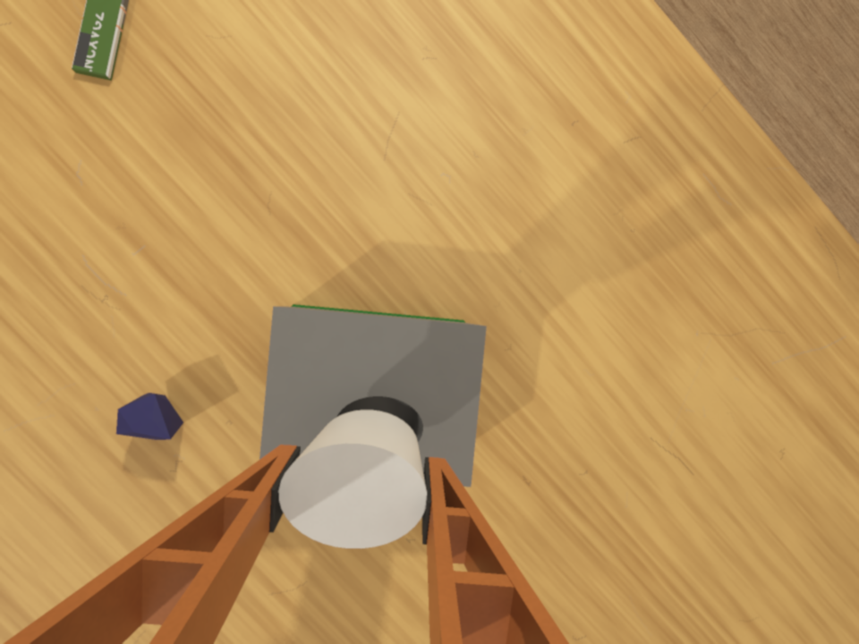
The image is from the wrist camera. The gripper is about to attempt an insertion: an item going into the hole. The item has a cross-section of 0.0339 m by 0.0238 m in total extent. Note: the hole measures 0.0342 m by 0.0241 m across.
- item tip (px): (368, 444)
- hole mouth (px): (379, 427)
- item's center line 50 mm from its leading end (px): (355, 490)
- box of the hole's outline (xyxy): [334, 396, 423, 458]
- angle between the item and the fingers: 12°
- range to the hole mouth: 18.5 cm
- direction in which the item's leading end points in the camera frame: [-0.06, 0.05, 1.00]

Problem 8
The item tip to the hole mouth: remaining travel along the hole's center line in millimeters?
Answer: Can't tell exactly from nearly end-on: roughly 7 to 26 mm. A look from the side would settle it.
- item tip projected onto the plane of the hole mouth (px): (369, 430)

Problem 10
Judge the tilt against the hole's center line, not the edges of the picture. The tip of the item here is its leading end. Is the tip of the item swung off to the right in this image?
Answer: Yes.

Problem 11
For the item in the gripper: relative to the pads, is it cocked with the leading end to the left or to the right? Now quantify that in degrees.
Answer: left, 1°

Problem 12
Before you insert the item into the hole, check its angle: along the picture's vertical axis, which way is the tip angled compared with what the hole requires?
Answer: Down

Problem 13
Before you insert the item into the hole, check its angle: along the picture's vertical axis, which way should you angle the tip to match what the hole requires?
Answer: Up

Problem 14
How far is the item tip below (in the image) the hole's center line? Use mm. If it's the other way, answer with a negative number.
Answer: 1.1

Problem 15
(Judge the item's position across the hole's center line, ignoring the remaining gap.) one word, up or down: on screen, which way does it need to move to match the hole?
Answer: up
